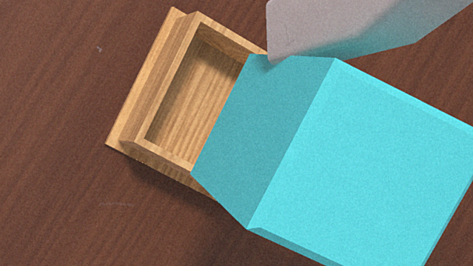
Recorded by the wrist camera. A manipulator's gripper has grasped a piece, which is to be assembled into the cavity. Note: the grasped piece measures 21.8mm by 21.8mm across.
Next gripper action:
Tilt the piece's back end 6° toward the top of the picture and 11° to the far side, pivoting on its leading end. Roll it 2° clockwise, as seen from its back end. Move the piece 5.6 mm toward the top of the picture and 5.2 mm to the far side. Then push it straight in.

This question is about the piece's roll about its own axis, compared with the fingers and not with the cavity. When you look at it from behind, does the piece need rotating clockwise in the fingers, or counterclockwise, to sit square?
counterclockwise

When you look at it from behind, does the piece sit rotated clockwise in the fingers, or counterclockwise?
clockwise

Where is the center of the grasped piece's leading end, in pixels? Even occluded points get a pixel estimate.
[275, 141]

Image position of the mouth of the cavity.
[225, 109]

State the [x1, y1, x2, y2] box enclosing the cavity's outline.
[143, 21, 303, 194]

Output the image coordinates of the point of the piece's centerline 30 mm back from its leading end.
[348, 174]

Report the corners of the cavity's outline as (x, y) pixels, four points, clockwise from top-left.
[200, 21], [303, 82], [249, 194], [143, 138]

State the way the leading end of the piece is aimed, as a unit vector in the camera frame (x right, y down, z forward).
[-0.05, -0.19, 0.98]

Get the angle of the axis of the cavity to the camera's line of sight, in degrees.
24°

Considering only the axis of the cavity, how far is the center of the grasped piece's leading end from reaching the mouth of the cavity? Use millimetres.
31.8 mm

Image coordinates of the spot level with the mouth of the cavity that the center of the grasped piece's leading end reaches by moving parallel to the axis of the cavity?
[201, 135]
